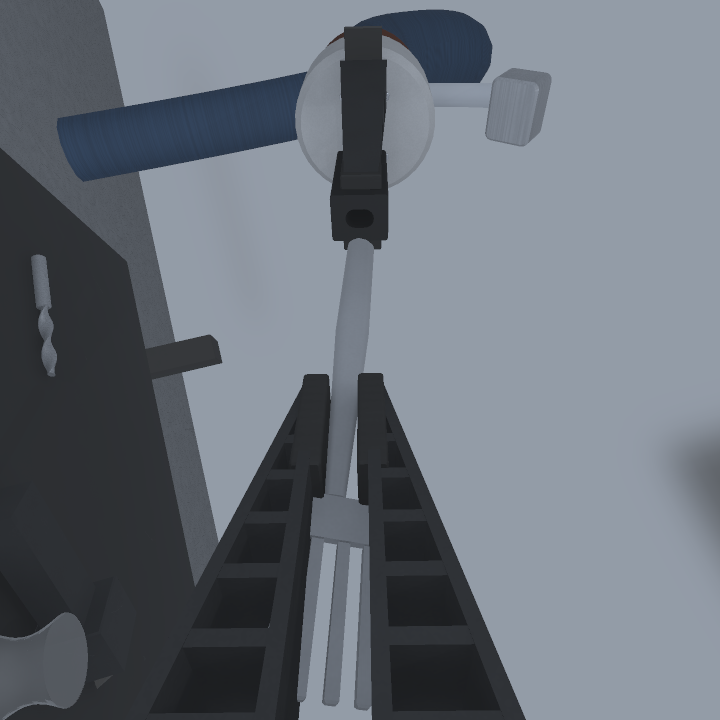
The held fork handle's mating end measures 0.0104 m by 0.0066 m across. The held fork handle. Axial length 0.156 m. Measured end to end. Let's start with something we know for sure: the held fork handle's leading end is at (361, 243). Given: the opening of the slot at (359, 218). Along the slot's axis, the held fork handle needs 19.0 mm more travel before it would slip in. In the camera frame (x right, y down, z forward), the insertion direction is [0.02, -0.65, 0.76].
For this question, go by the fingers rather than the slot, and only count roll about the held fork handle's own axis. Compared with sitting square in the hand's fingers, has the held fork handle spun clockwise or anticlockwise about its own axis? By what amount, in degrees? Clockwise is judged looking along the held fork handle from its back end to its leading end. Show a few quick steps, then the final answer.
Across its leading end, its midline runs from (353, 241) to (369, 245)
Square in the fingers, that would run from (353, 243) to (369, 243)
So it's rolled about 14° clockwise
So: Clockwise, 14 degrees
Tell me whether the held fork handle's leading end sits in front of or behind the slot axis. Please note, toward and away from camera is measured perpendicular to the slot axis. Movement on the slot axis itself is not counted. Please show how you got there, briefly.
Leading end at (361, 243), slot at (359, 218)
Gap along the axis ≈ 19.0 mm
Pushed straight in, it lands at (362, 222)
Its miss has a component of 3.5 px away from the viewer
Scale that way ≈ 2.21 px/mm
Offset = 3.5 / 2.21 = 1.6 mm
So: Behind
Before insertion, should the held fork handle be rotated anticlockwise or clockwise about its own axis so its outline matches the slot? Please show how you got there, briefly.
Across its leading end, its midline runs from (353, 241) to (369, 245)
Matched to the slot, that would run from (353, 243) to (369, 243)
So it's rolled about 14° clockwise
So: Anticlockwise
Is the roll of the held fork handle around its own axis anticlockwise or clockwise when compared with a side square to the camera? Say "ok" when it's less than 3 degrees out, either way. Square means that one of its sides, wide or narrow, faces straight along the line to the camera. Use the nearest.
Clockwise
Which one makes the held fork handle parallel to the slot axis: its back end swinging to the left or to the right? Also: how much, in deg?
Right, 2 degrees
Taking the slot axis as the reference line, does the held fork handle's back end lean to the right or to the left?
Left
